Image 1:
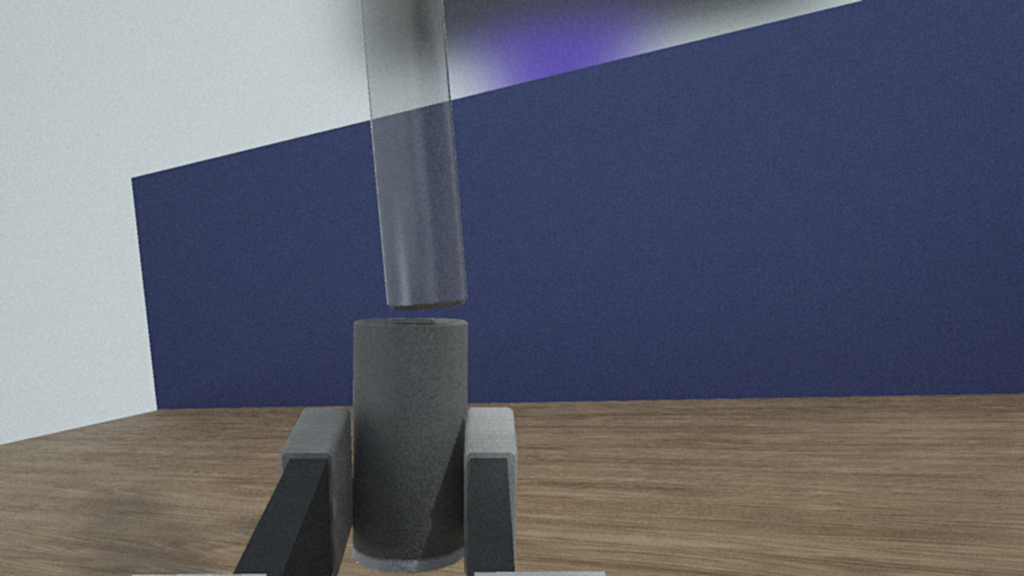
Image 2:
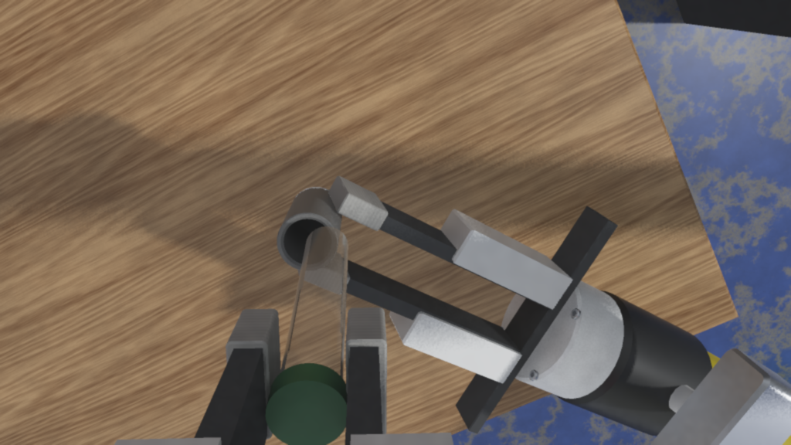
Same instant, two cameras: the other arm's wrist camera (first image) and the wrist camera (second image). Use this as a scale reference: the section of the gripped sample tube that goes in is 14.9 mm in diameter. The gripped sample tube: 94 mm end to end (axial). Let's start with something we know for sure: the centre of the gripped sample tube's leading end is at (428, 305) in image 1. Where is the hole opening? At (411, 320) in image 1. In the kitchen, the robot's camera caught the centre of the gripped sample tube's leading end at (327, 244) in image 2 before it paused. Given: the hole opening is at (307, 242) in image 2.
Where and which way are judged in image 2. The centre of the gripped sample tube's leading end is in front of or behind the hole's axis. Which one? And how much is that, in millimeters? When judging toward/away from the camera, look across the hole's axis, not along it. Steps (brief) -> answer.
Image 2: tip at (327, 244), hole at (307, 242)
Image 1: tip at (428, 305), hole at (411, 320)
Let g be the gap along the axis, d the offset away from image 2's camera, and s the offset to the right in image 2
s ≈ 7.0 mm
In image 2 it looks -1.2 mm out along the axis: 0.3 g + 0.95 d - 0.05 s = -1.2
In image 1 it looks 2.8 mm out along the axis: 1.0 g - 0.01 d - 0.06 s = 2.8
Solving: g = 3.2 mm, d = -1.9 mm
So: in front, 1.9 mm
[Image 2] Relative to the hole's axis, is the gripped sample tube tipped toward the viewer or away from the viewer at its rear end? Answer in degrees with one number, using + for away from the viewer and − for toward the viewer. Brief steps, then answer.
If it were straight, the gripped sample tube would be seen about 17° from end-on
It's seen about 23° from end-on
Its rear end leans 23 - 17 = 6° away from the viewer, so its tip points toward the viewer
So: 6
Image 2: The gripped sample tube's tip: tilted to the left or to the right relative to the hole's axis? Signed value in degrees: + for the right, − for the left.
-2
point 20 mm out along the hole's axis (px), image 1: (411, 217)
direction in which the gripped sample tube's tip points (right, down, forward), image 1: [0.08, 0.99, 0.08]
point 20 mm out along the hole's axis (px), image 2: (302, 260)
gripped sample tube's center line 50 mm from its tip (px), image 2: (319, 314)
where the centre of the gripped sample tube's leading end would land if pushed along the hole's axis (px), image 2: (327, 242)
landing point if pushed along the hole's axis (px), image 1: (427, 322)
